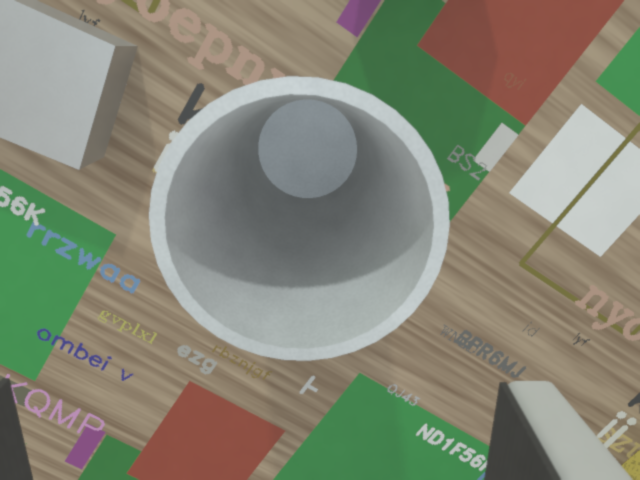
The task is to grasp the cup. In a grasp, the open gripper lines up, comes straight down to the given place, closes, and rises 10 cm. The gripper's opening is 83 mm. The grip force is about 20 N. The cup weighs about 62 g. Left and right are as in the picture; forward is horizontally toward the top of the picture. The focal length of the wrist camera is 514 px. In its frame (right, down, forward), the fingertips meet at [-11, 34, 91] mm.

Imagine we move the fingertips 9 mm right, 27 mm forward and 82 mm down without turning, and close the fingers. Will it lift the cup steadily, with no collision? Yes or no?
Yes

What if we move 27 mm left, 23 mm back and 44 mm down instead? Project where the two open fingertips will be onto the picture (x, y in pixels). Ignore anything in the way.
[26, 389] and [330, 391]

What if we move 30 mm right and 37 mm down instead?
[228, 325] and [565, 327]

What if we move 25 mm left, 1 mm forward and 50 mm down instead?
[26, 299] and [337, 301]
